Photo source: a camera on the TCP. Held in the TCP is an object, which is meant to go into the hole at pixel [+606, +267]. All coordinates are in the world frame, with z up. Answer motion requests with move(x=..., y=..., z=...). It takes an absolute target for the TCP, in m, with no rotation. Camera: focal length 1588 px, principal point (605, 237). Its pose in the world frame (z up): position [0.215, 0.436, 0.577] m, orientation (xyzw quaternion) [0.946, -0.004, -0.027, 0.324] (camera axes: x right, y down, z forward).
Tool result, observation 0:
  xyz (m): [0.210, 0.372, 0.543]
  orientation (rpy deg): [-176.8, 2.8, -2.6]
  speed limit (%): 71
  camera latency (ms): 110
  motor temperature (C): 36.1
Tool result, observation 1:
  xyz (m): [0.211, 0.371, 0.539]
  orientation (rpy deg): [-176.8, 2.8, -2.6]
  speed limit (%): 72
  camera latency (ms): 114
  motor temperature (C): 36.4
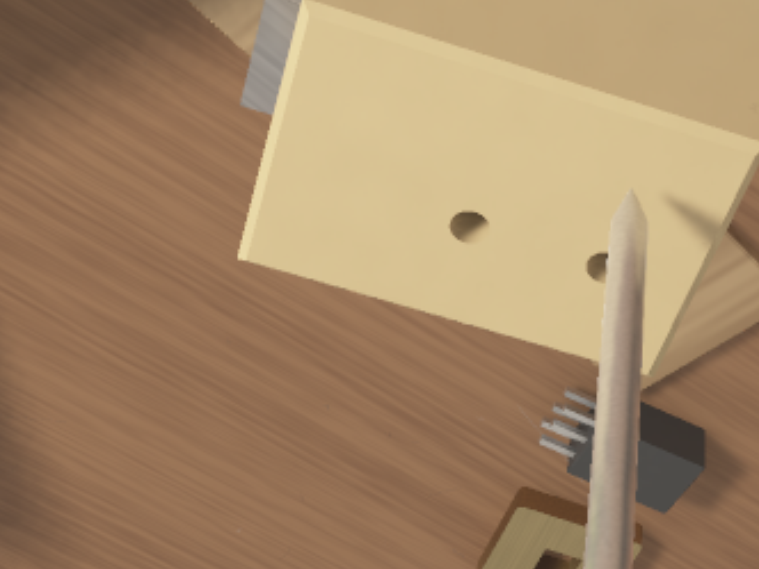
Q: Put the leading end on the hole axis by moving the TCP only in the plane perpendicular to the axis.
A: move(x=0.209, y=0.363, z=0.539)
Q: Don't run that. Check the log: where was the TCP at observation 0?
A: [0.210, 0.372, 0.543]
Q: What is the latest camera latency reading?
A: 114 ms
